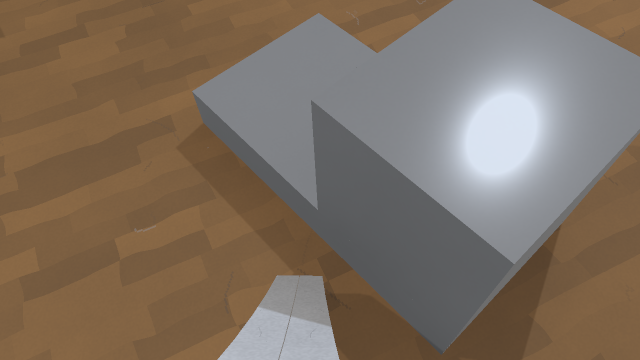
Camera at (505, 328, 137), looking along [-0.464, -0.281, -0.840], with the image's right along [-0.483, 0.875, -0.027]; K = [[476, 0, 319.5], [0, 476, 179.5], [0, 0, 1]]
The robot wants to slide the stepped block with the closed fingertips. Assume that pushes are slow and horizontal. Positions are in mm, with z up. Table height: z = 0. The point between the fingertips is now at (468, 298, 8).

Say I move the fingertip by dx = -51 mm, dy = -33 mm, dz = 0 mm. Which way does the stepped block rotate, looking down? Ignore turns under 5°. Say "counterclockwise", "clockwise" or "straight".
clockwise
